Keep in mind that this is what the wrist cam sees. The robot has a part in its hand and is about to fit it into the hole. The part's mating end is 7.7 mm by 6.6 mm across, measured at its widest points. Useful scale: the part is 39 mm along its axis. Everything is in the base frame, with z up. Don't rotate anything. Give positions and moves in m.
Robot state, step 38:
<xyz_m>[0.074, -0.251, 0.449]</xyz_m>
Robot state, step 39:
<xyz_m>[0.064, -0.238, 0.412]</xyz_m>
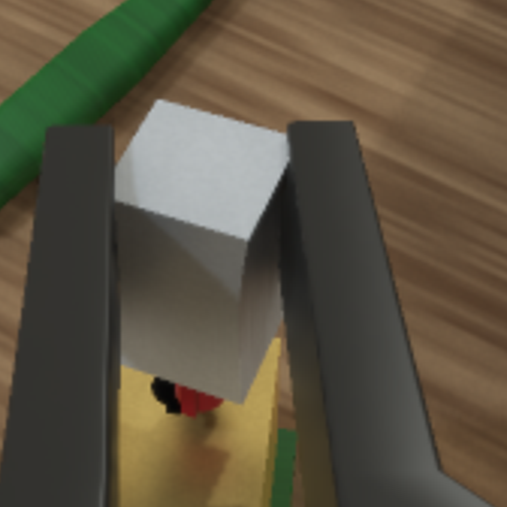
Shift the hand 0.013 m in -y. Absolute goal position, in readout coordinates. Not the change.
[0.064, -0.251, 0.412]

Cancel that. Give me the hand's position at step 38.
[0.074, -0.251, 0.449]
